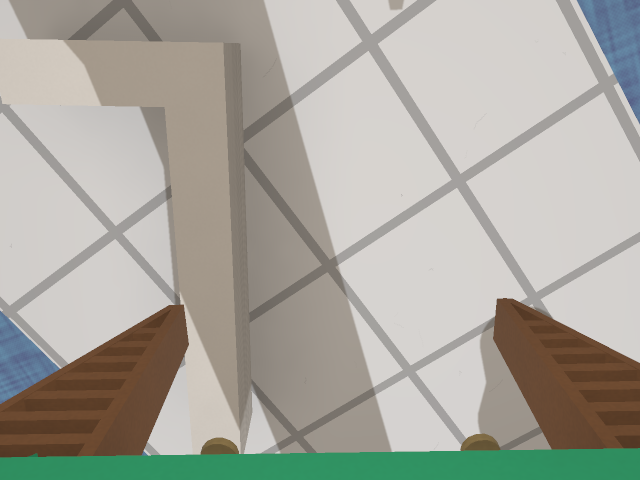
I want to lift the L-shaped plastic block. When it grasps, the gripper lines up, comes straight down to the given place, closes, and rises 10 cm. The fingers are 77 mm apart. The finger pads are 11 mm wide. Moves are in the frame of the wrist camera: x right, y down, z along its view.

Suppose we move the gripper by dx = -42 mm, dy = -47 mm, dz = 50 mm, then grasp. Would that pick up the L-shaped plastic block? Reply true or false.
true
